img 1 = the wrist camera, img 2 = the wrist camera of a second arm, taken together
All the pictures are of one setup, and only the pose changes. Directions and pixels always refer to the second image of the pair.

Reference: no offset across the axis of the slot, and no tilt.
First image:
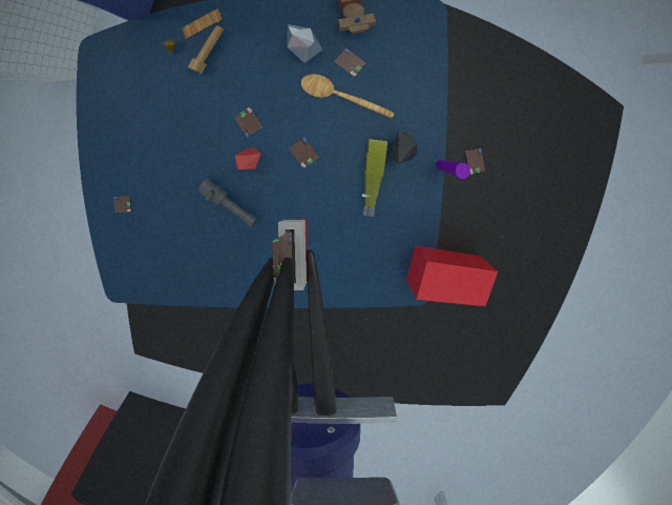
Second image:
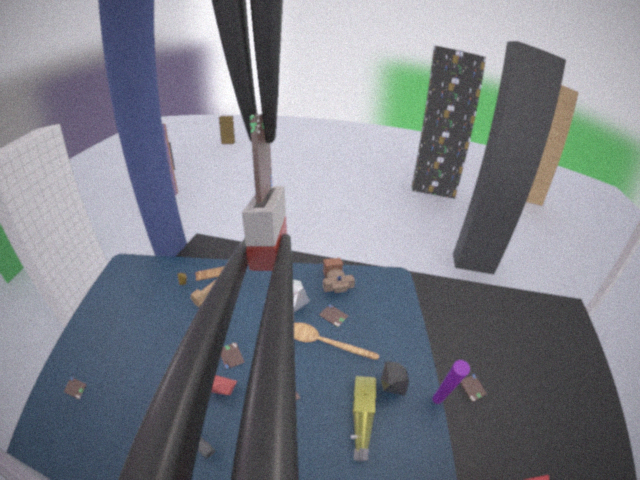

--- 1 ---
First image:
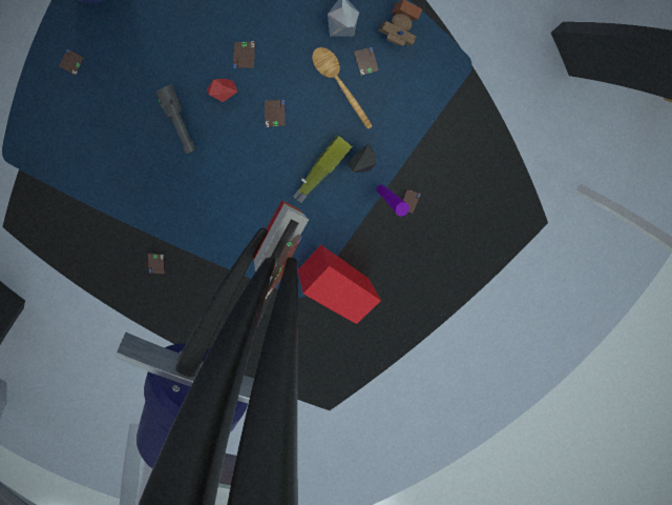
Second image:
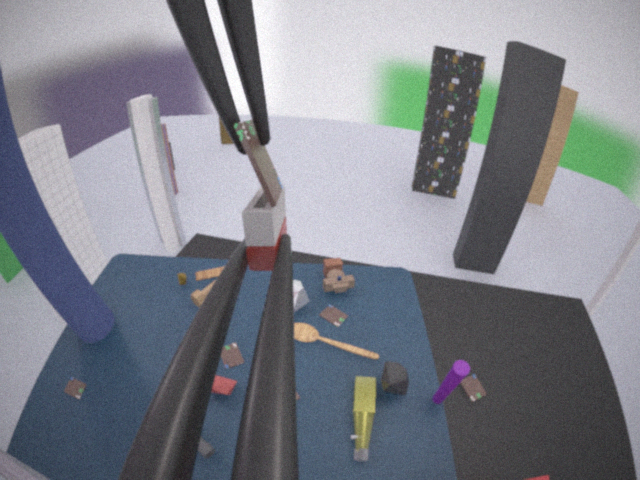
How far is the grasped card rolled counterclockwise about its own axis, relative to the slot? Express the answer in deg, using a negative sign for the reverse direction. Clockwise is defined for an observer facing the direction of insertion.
2

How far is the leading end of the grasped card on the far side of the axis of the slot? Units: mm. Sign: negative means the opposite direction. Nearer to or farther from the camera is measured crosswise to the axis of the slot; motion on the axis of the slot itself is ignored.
-4.4

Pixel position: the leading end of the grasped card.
(277, 196)

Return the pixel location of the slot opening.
(265, 196)

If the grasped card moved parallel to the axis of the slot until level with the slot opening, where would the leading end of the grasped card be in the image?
(278, 199)

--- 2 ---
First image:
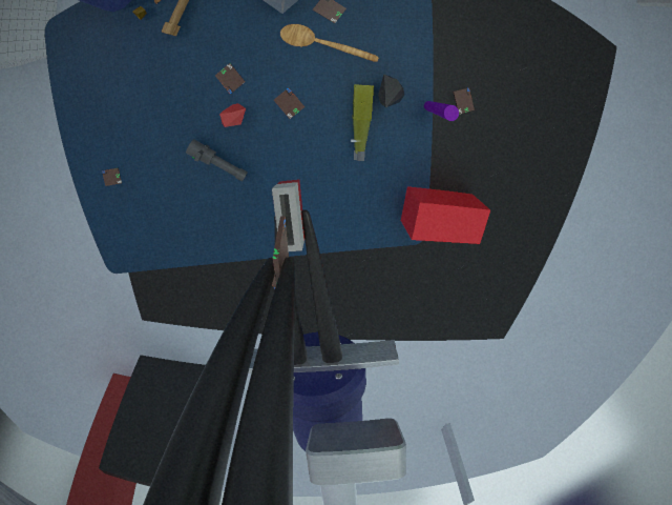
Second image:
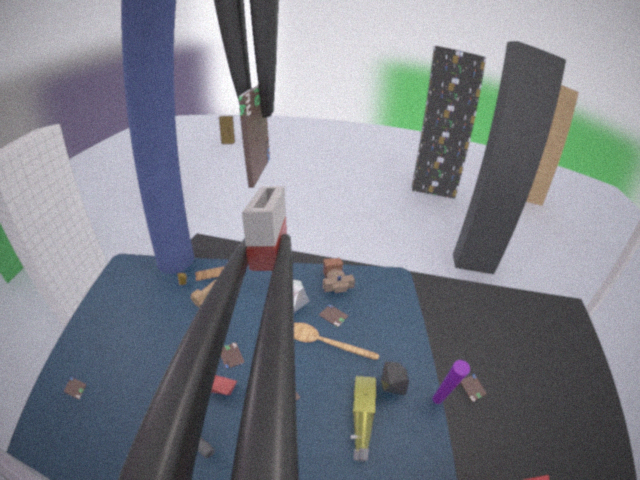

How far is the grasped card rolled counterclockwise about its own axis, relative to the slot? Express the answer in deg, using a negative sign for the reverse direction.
-4

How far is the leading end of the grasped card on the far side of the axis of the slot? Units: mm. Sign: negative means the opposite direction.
-5.4

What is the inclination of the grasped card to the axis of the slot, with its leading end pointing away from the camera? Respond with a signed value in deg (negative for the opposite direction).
14

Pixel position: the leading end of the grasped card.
(260, 172)

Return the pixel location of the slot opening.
(265, 196)

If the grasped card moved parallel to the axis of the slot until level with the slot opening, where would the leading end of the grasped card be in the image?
(262, 201)

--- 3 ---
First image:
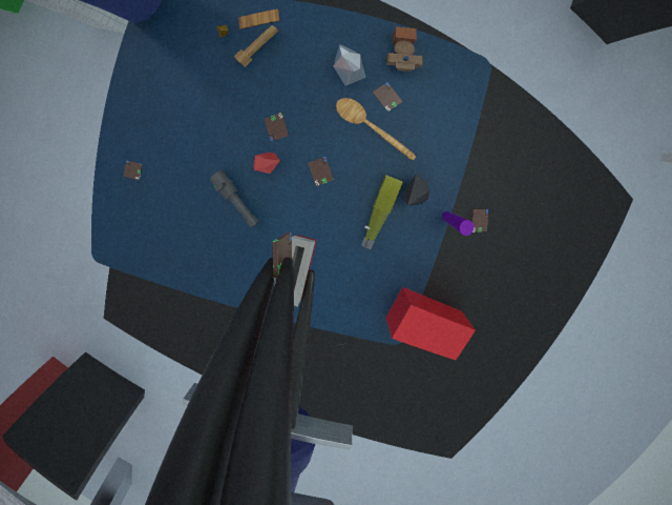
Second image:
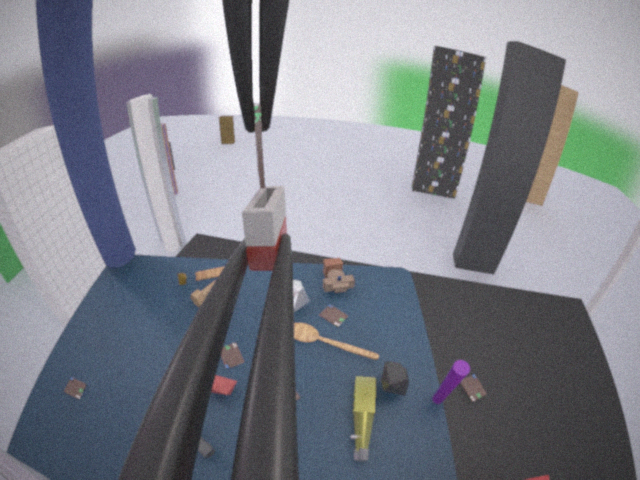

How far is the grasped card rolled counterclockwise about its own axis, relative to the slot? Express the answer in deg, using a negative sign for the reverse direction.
15

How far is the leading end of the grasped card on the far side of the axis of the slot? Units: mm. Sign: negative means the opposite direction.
8.1

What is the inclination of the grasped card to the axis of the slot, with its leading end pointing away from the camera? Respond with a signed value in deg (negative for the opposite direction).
4

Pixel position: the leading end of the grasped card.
(261, 179)

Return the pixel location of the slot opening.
(265, 196)

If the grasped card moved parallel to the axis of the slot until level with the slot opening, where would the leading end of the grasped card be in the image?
(262, 191)

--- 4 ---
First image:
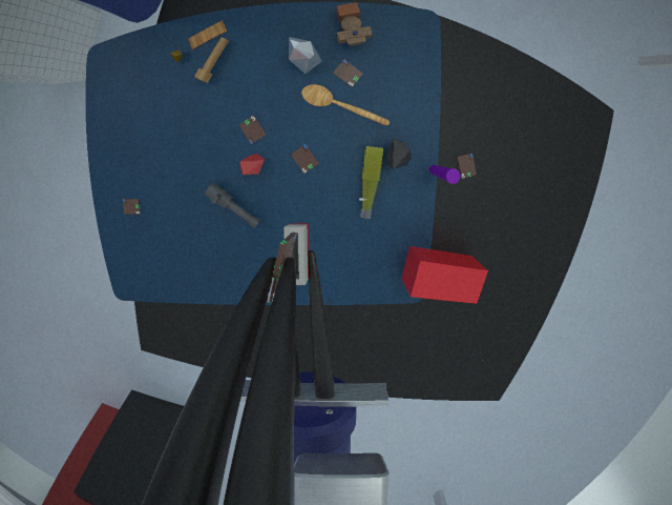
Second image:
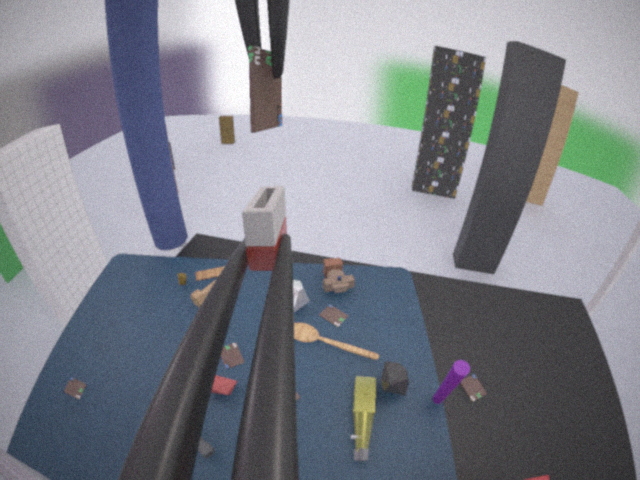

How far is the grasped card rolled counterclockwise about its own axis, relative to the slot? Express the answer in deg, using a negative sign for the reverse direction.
-16

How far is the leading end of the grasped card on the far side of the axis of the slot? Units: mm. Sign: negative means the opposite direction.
4.6

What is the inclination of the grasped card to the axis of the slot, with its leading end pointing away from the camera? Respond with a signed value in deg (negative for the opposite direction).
1

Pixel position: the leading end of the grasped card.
(267, 129)

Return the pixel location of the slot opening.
(265, 196)

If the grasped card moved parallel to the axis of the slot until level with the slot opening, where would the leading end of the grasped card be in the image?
(271, 193)
